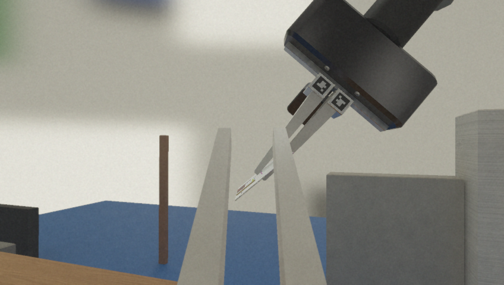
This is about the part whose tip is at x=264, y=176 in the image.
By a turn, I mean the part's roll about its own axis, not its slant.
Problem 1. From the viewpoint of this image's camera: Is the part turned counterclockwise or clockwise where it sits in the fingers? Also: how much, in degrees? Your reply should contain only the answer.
Clockwise, 10°
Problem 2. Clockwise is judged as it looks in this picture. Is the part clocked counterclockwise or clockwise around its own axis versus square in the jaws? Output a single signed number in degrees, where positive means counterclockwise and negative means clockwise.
-10
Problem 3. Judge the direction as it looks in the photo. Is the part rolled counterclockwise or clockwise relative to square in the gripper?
Clockwise
